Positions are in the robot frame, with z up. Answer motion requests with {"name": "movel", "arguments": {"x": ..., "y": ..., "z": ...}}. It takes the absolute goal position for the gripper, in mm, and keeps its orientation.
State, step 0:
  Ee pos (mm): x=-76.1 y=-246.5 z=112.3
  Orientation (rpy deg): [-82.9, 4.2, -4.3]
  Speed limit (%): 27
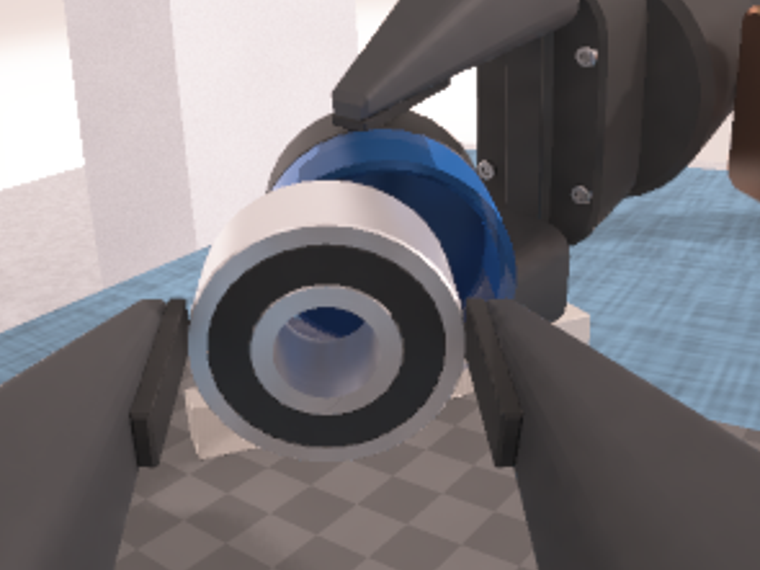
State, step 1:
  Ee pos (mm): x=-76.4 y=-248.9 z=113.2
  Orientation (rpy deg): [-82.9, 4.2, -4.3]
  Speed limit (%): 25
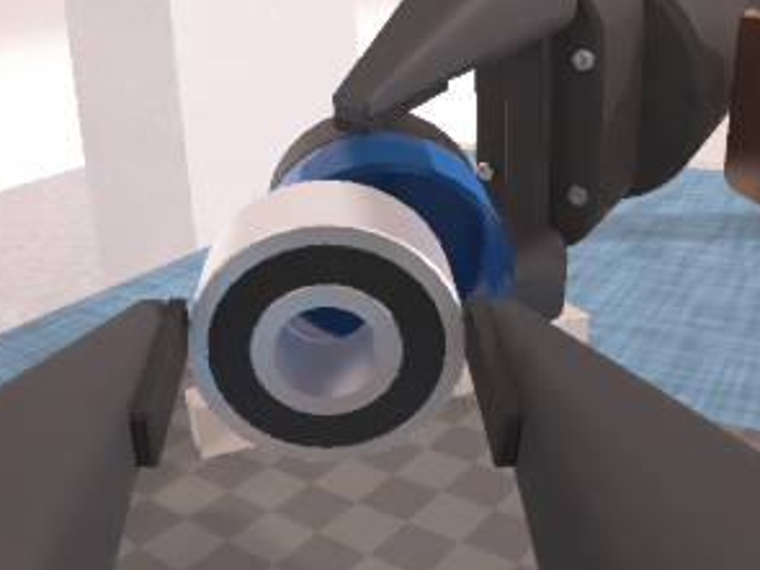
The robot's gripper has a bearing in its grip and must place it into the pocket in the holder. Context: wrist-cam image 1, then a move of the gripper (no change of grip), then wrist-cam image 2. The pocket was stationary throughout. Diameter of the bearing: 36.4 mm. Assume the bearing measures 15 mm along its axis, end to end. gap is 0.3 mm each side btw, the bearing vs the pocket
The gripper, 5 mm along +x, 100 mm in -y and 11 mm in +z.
{"name": "movel", "arguments": {"x": -71.4, "y": -348.9, "z": 124.2}}
